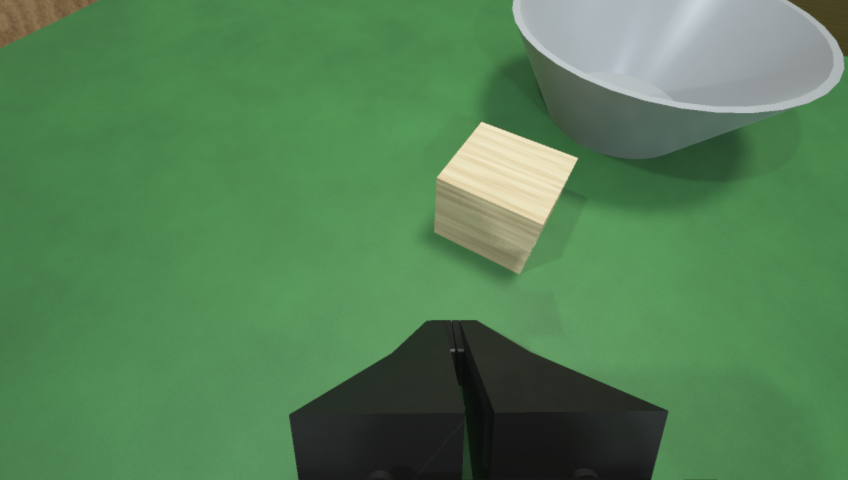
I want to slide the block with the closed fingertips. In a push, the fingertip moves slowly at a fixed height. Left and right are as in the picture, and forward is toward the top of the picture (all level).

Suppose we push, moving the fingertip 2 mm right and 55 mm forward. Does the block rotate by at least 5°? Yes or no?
Yes

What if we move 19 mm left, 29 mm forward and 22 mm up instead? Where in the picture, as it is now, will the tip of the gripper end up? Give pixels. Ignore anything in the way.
(394, 227)
